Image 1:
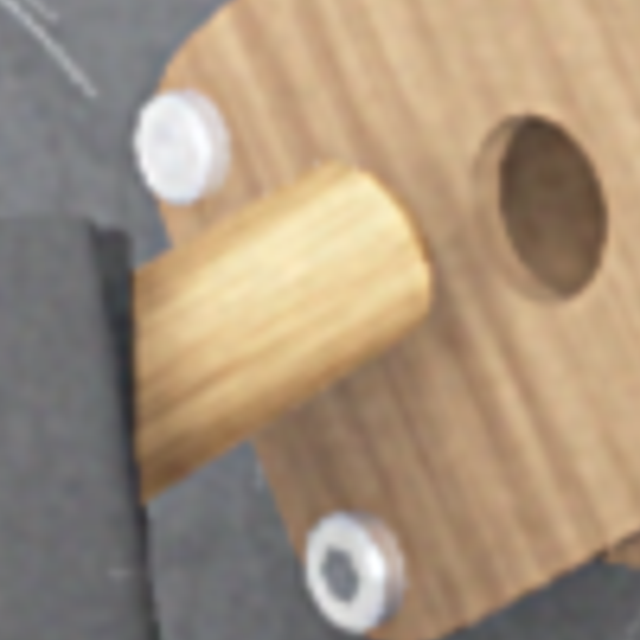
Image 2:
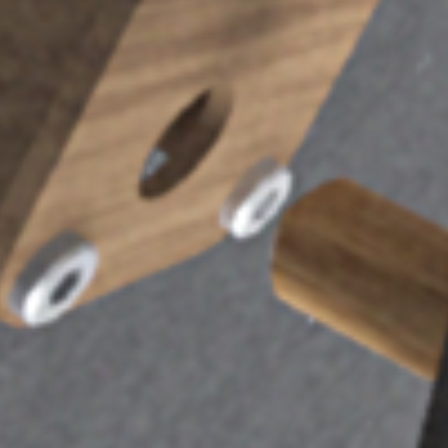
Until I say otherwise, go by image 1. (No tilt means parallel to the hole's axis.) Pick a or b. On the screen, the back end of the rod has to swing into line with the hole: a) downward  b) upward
b
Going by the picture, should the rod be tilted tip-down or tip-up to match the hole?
tip-down
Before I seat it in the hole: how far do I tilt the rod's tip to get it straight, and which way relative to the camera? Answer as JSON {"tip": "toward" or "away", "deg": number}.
{"tip": "away", "deg": 10}
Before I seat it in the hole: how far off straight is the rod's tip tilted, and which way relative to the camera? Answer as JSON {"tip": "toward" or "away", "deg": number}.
{"tip": "toward", "deg": 10}
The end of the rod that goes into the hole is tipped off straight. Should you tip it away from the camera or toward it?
away
